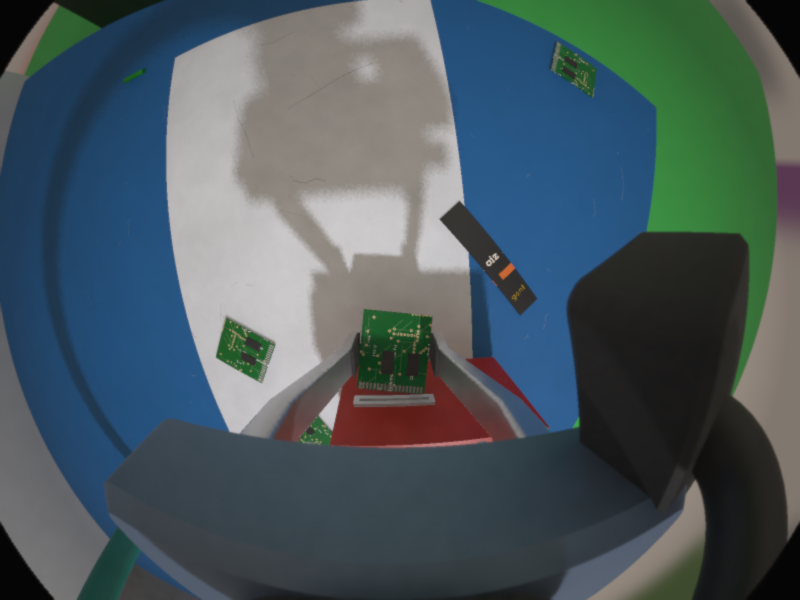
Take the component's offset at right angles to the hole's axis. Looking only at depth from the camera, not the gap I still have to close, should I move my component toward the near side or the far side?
Toward the near side.

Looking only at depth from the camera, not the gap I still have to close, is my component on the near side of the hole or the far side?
It's on the far side.

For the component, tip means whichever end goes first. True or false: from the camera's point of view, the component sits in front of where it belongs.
False

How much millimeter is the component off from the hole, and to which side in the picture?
2.0 mm to the left

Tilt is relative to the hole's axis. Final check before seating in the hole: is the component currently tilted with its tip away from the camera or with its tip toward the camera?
It is tilted with its tip 17° toward the camera.

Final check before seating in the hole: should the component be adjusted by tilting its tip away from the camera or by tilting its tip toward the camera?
It should be adjusted by tilting its tip 17° away from the camera.

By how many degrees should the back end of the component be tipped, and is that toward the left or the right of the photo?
6°, toward the left.

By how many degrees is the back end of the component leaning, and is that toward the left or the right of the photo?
6°, toward the right.
